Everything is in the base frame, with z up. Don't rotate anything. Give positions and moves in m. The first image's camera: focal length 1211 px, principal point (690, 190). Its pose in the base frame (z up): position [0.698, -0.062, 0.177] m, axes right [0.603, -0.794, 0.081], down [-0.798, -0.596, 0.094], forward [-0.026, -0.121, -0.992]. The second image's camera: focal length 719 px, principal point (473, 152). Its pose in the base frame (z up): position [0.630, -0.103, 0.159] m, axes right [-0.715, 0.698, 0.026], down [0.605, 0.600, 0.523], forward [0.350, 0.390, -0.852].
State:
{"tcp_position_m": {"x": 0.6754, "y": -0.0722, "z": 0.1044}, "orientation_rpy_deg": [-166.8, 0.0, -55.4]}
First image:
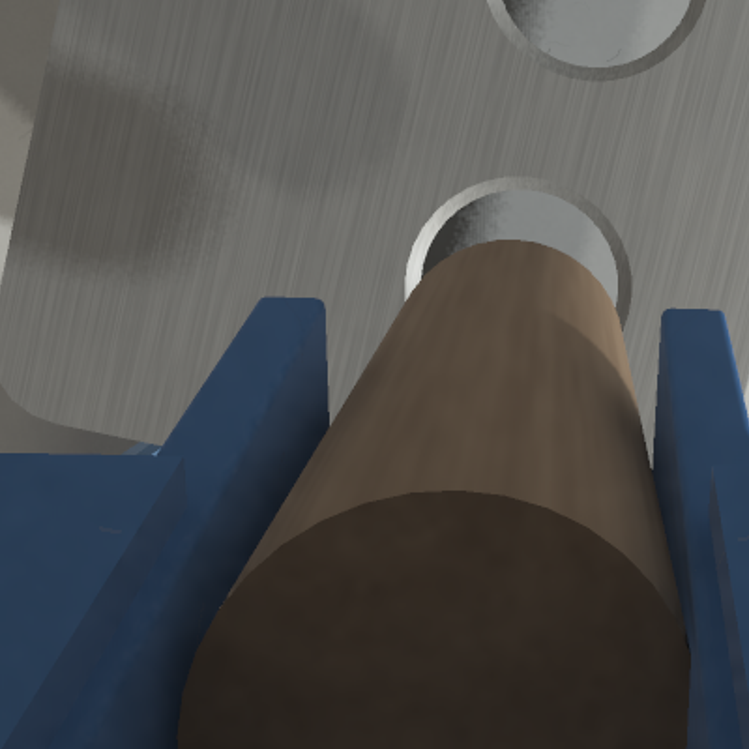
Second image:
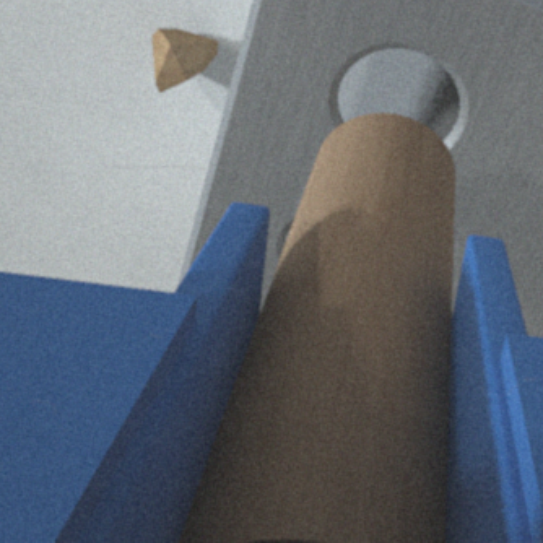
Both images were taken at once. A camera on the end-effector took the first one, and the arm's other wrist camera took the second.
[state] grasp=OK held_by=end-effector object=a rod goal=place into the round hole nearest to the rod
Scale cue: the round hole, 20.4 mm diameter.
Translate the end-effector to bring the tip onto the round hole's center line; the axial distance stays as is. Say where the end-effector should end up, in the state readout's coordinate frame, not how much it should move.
{"x": 0.6762, "y": -0.0709, "z": 0.1044}

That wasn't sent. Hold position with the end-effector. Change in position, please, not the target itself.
{"x": 0.0000, "y": 0.0000, "z": 0.0000}
